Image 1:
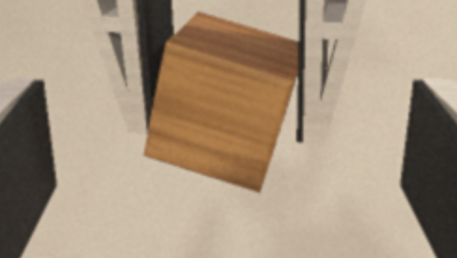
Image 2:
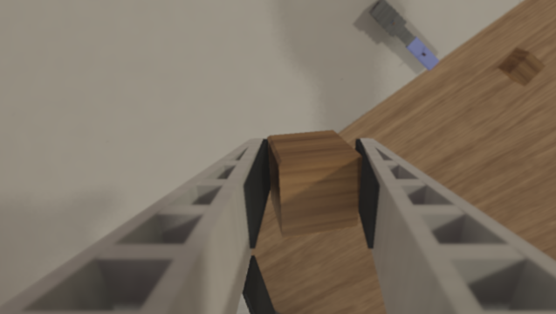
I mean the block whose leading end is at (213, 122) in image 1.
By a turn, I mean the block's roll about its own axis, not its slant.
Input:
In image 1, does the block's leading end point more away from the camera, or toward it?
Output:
toward
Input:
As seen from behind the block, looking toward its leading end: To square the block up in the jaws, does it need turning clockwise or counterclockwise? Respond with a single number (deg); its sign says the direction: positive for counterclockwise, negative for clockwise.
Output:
-15
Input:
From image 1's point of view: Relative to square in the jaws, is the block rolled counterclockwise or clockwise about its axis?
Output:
clockwise
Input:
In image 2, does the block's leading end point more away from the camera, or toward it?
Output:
away
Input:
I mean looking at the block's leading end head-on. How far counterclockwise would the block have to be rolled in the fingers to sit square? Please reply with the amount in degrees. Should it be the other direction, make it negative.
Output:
15
